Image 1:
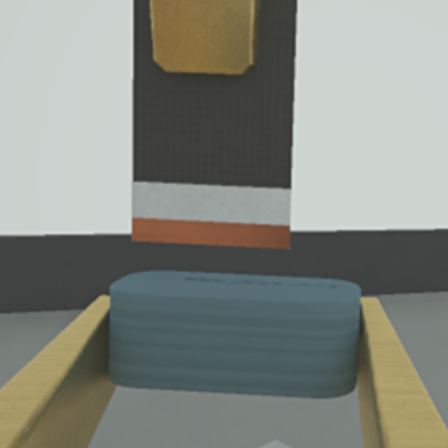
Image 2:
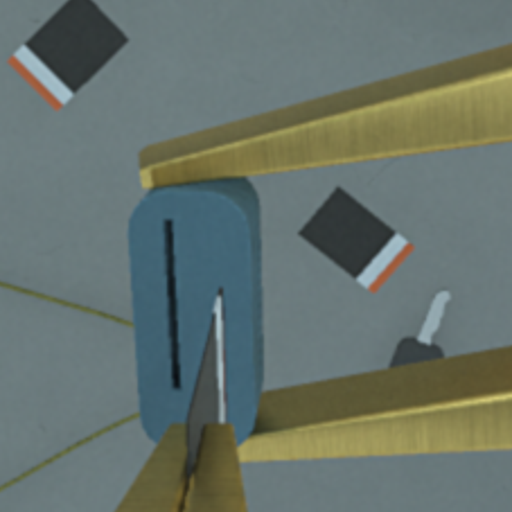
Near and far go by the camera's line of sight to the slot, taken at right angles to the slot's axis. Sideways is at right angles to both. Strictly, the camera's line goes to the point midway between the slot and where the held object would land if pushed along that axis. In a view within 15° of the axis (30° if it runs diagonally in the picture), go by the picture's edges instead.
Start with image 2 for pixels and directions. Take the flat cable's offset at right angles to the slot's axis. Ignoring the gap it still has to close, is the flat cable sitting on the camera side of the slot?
No

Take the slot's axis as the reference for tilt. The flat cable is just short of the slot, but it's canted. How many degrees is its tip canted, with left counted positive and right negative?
+3°

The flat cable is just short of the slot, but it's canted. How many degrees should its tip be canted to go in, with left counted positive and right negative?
-3°

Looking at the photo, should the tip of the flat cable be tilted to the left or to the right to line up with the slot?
To the right.

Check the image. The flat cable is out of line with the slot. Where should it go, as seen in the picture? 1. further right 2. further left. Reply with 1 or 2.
2
